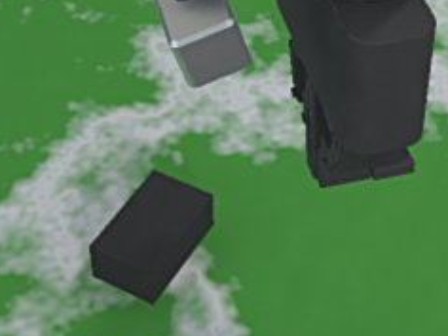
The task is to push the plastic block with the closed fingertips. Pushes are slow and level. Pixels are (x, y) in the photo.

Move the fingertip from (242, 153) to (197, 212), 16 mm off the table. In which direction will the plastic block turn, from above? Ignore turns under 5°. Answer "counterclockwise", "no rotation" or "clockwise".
clockwise
